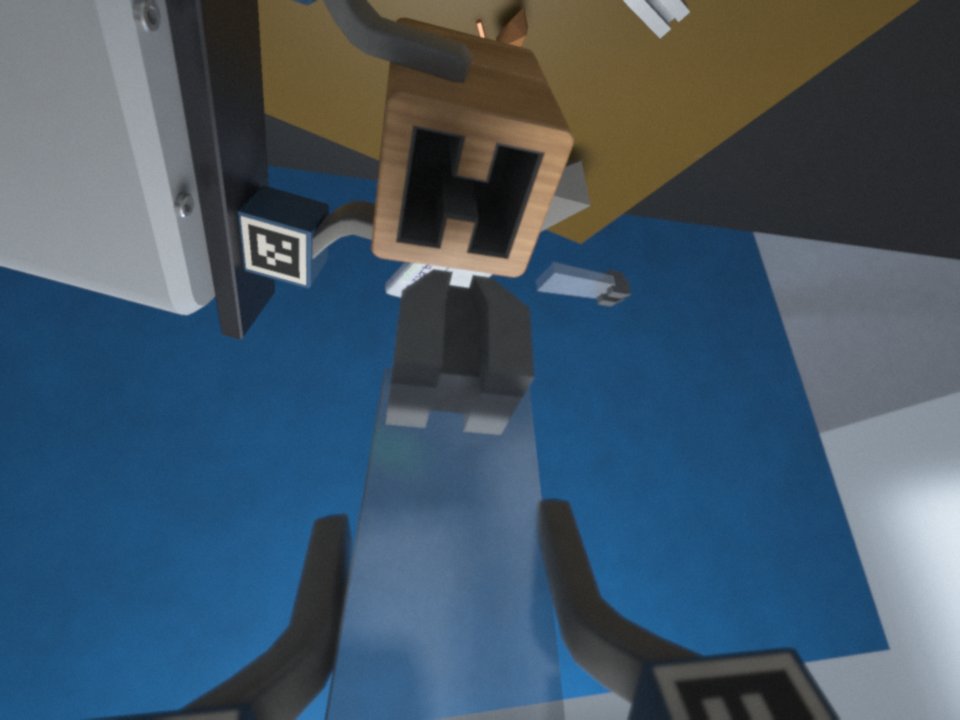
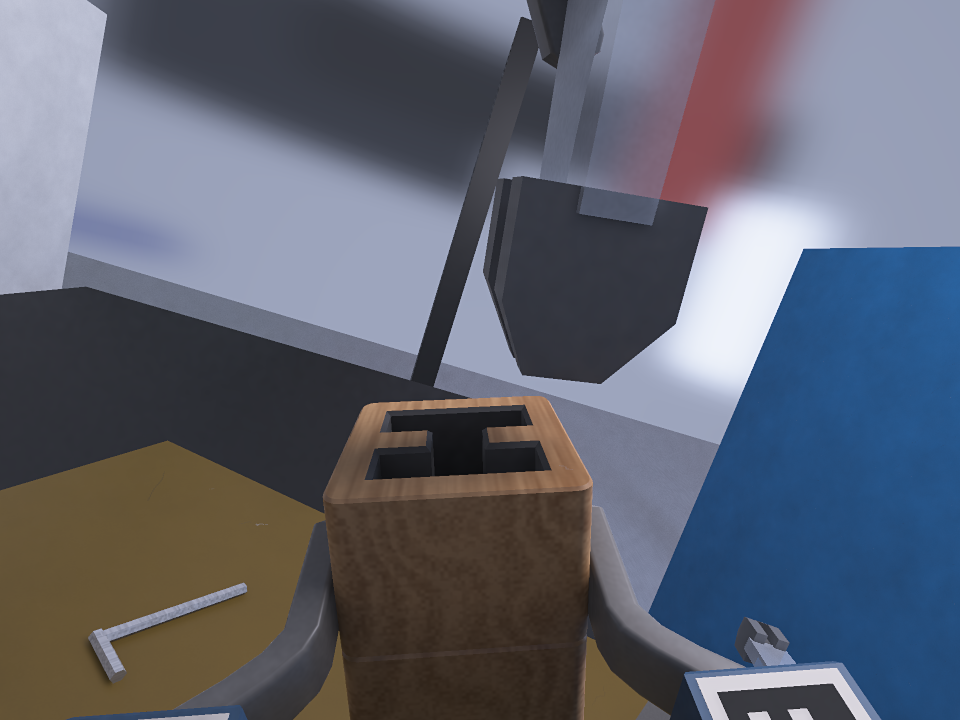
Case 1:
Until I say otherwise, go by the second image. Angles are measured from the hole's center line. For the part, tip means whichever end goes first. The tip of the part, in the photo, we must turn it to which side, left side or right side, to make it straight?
right
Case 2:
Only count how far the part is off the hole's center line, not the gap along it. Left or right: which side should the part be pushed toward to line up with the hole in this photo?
left
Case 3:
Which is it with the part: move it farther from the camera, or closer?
Move it closer to the camera, 2.3 mm.
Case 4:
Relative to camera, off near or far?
Far
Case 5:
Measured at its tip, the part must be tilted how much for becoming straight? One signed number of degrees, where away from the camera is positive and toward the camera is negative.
-1.8°
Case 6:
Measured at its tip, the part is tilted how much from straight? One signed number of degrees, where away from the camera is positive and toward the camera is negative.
+1.8°
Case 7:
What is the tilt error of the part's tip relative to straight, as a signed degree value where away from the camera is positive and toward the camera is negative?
+1.8°
